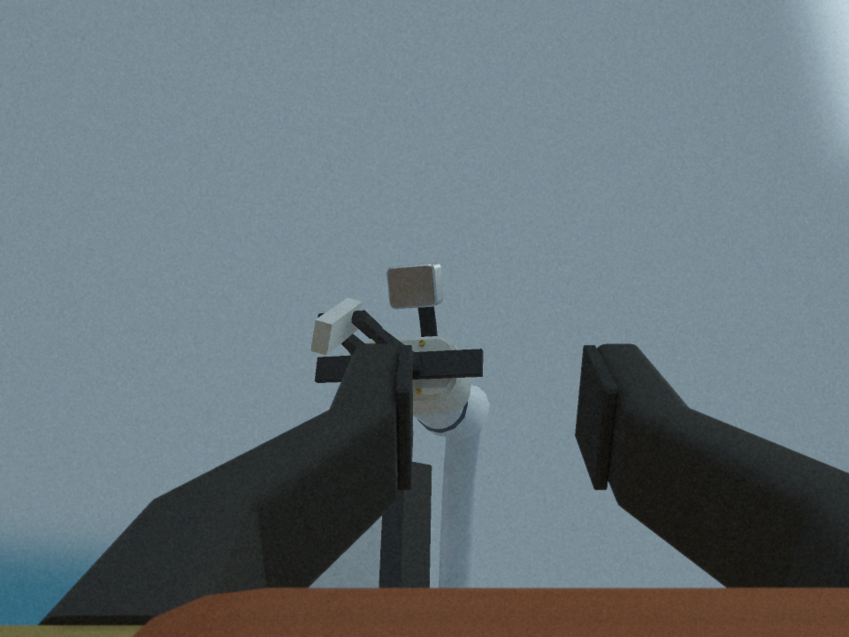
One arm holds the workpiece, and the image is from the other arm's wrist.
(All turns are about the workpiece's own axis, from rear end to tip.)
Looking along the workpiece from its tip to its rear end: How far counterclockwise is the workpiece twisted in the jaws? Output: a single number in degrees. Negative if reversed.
-20
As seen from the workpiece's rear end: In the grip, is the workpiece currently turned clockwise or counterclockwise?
Counterclockwise
